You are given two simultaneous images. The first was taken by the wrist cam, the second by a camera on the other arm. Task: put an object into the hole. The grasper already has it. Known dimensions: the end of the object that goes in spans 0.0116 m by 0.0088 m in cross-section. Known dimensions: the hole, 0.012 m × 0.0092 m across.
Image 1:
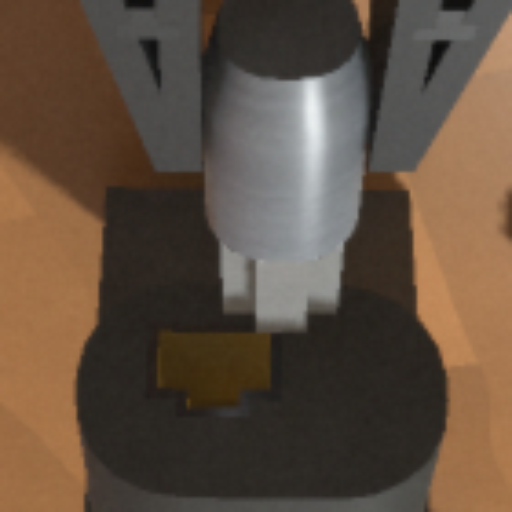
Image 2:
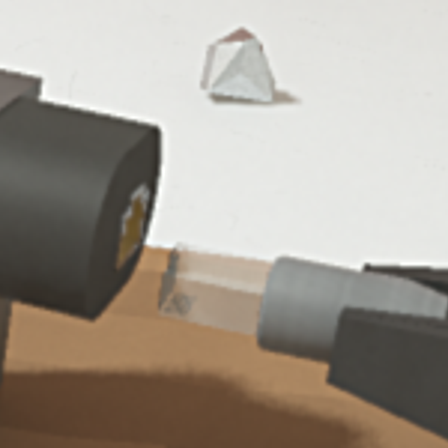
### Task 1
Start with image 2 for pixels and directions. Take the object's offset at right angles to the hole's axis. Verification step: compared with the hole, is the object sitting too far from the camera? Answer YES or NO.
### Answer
NO

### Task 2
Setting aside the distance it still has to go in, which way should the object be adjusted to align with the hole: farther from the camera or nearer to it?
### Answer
Farther

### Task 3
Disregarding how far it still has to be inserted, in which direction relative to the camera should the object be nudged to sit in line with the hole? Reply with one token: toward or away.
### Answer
away

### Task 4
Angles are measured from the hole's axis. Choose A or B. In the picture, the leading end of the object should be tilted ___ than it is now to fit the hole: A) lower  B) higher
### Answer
B

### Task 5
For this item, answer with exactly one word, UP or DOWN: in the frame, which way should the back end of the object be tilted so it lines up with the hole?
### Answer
DOWN

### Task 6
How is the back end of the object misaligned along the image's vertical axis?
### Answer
Tilted up

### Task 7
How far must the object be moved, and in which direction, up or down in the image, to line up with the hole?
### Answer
6 mm up
